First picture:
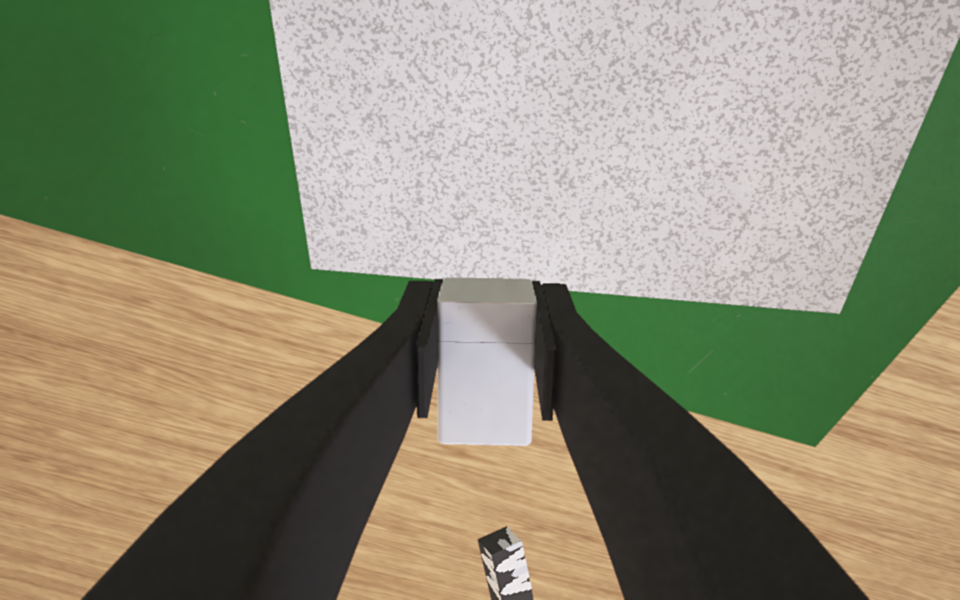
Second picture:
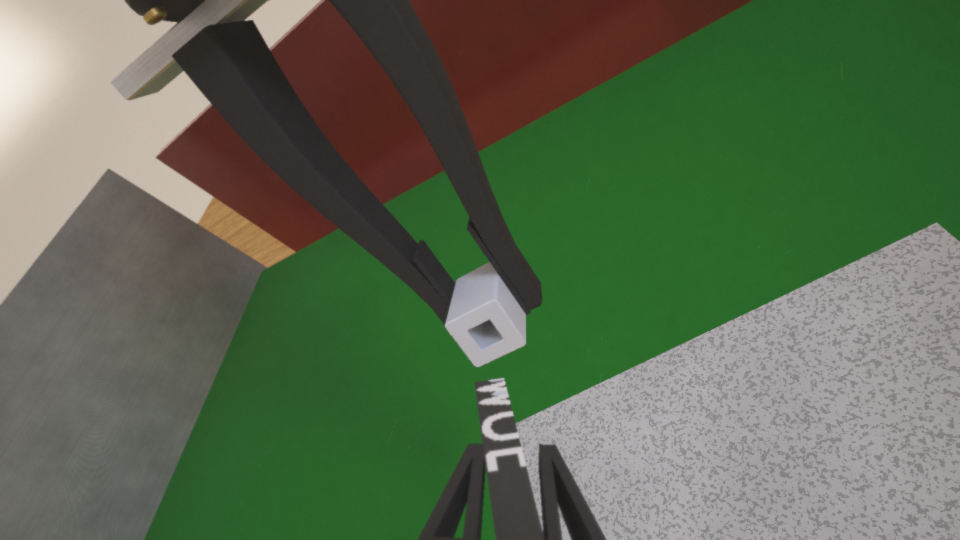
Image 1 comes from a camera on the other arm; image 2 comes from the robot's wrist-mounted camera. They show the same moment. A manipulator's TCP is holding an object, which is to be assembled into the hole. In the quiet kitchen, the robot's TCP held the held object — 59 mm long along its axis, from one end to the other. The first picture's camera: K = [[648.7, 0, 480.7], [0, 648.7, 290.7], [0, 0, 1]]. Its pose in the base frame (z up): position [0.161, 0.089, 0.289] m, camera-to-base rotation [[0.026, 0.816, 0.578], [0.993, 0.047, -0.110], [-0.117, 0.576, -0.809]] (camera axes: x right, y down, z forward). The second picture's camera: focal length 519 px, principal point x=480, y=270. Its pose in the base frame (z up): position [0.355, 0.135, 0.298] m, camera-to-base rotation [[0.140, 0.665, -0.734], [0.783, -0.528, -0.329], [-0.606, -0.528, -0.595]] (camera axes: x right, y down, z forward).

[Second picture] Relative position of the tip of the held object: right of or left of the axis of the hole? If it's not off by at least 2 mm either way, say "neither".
Right
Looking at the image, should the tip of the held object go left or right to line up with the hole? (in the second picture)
Left
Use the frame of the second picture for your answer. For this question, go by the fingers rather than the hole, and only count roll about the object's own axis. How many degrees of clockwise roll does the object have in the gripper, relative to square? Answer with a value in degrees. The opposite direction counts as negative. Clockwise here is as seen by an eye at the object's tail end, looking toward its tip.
-5.5
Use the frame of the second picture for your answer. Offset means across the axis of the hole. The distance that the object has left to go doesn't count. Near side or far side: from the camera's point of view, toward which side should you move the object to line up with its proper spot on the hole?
Far side
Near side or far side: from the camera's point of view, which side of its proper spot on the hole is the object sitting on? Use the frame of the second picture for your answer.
Near side
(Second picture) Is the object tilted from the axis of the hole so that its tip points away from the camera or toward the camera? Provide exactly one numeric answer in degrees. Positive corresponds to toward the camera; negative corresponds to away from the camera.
-9.9
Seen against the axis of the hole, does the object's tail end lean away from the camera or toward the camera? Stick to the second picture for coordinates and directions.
Toward
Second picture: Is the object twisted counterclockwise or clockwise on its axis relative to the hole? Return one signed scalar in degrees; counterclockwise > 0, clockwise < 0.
-25.4
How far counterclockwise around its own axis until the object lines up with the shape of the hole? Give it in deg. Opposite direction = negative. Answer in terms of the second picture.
25.4
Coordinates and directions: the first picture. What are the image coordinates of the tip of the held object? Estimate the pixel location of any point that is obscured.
x=499, y=540
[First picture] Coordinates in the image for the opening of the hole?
x=484, y=423
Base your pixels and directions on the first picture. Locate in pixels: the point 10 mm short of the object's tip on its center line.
x=508, y=580
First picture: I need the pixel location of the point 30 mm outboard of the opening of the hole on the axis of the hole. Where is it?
x=482, y=551
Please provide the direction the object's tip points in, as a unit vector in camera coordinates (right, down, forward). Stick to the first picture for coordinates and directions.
[-0.20, -0.96, -0.21]
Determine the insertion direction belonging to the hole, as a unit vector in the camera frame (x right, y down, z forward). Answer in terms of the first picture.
[0.02, -0.96, -0.27]
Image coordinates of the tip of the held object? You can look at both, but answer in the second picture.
x=490, y=393
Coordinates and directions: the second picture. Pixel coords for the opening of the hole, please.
x=485, y=335
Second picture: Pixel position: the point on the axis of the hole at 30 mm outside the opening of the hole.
x=476, y=405
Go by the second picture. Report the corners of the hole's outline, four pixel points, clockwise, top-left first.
x=467, y=331, x=489, y=319, x=503, y=339, x=481, y=350
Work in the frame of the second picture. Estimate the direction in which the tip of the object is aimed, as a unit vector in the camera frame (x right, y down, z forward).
[-0.08, -0.30, 0.95]
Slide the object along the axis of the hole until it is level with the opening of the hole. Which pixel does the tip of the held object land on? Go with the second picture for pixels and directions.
x=496, y=330
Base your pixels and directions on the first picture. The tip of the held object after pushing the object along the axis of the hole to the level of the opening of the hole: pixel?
x=502, y=423
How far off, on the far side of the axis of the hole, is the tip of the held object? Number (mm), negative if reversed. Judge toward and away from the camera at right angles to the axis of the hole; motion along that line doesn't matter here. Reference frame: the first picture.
0
